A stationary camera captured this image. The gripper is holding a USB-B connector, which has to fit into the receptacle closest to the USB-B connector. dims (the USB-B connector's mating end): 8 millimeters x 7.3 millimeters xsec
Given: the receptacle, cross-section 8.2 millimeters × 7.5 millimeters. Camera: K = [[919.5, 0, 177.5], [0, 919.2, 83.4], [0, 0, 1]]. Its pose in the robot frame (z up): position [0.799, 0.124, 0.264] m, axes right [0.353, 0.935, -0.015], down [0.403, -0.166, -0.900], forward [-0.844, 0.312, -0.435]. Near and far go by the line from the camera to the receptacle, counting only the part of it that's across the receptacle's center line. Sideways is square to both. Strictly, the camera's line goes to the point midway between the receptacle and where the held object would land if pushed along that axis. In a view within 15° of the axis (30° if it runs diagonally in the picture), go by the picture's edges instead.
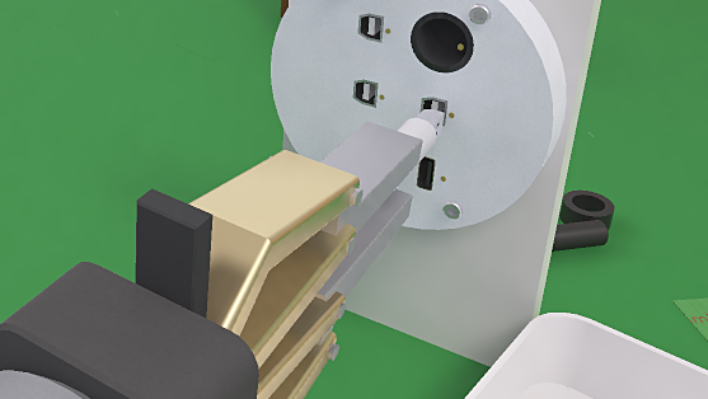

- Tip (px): [432, 119]
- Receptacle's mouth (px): [433, 110]
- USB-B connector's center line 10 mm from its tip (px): [422, 131]
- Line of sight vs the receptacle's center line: 32°
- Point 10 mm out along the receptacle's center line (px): [422, 121]
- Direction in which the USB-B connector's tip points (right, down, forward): [0.57, -0.37, 0.74]
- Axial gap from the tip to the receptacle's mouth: 4 mm
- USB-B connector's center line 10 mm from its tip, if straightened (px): [422, 131]
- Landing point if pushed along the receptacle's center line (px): [437, 114]
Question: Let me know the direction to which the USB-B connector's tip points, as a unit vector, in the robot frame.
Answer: [-0.57, 0.82, 0.00]
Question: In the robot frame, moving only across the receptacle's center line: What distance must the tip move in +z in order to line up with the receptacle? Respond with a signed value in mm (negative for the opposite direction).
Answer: 1
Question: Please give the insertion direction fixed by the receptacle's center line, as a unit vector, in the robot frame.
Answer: [-0.57, 0.82, 0.00]
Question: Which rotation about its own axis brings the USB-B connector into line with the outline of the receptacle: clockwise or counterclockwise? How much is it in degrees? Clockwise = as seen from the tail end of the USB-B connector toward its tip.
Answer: Counterclockwise, 3°
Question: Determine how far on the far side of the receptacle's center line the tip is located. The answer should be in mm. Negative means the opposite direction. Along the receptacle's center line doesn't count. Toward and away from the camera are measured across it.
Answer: 0
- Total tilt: 0°
